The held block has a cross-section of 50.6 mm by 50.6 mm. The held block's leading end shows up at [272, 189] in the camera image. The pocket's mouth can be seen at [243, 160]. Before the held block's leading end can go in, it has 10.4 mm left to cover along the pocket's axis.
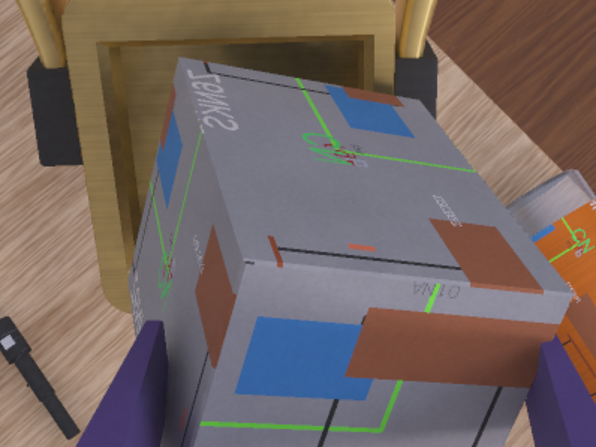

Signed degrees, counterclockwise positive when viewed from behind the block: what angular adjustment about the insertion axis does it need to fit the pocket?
+17
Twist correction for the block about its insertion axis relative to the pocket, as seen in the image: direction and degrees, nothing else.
counterclockwise 17°
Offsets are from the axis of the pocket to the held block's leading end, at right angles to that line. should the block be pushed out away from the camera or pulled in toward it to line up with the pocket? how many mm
pulled in toward the camera, 1.1 mm
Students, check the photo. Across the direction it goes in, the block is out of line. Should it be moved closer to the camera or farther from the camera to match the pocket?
Closer
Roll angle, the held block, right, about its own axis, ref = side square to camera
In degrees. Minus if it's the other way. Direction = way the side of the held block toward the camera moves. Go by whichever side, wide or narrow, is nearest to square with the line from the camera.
34
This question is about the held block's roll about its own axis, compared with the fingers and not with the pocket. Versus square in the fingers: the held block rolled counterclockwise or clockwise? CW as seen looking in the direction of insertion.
Clockwise
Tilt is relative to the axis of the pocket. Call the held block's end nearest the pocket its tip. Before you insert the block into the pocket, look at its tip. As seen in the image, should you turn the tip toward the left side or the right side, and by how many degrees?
The right side, 11 degrees
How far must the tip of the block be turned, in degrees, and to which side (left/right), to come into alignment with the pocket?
11 degrees, right
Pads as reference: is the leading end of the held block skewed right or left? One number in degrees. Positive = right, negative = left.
-15
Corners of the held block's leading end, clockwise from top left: [178, 55], [418, 99], [349, 299], [127, 278]
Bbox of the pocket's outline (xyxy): [106, 43, 364, 265]
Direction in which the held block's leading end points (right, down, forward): [-0.26, -0.48, 0.84]
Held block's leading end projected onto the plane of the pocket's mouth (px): [272, 165]
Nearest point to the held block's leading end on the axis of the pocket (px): [242, 184]
